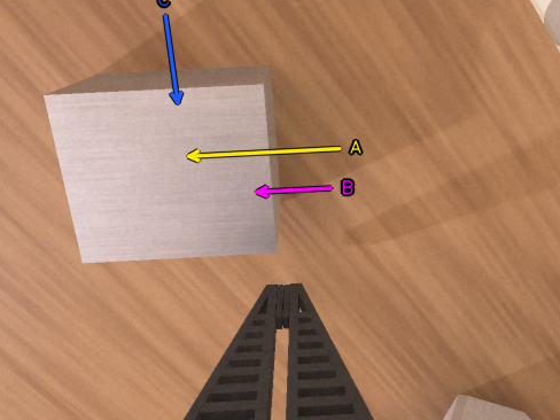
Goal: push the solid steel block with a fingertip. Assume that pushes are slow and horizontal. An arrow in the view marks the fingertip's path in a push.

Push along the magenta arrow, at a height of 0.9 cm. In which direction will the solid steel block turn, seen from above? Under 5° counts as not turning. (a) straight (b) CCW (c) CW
c
